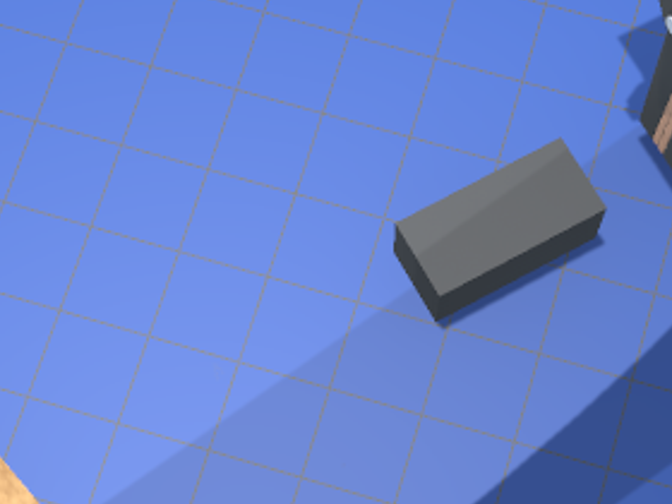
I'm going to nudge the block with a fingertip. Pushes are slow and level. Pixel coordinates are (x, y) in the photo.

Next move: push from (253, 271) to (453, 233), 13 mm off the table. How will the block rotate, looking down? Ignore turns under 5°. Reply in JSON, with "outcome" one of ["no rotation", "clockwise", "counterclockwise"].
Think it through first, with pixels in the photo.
In the photo, it goes mostly right.
The center of mass is at (497, 230). Projected to the push's height, it's at (498, 226).
The push's line passes through the center of mass.
Pushing right, through the center of mass, slides it with almost no turn.
Answer: {"outcome": "no rotation"}
